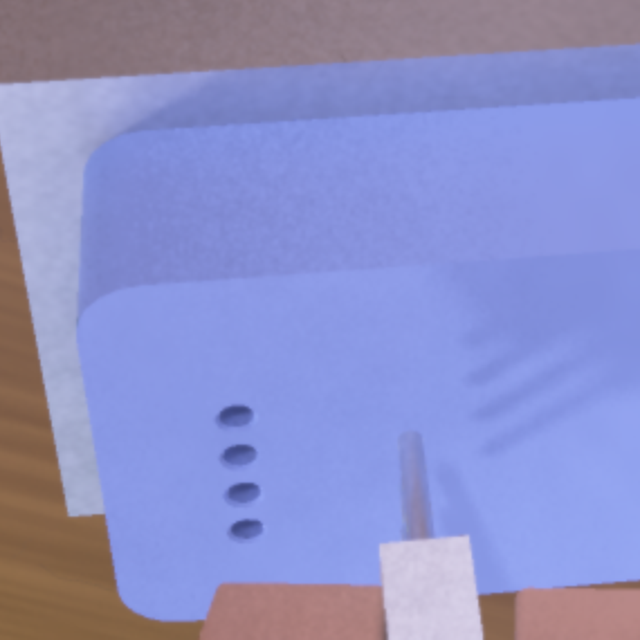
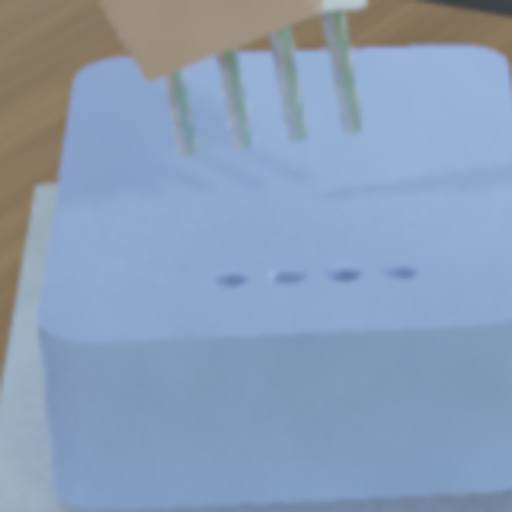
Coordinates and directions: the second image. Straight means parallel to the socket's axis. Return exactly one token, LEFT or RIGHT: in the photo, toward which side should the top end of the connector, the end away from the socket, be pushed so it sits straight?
RIGHT
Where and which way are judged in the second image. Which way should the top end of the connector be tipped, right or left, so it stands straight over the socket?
It should be tipped right.
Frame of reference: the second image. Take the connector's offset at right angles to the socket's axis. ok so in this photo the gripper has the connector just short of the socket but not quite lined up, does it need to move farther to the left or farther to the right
farther to the right
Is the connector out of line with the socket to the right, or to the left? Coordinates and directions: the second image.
left
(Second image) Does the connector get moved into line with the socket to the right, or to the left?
right
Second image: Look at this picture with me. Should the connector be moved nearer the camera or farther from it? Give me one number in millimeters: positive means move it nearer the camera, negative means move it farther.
+9 mm
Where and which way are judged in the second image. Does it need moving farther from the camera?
No.
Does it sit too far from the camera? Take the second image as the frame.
Yes.
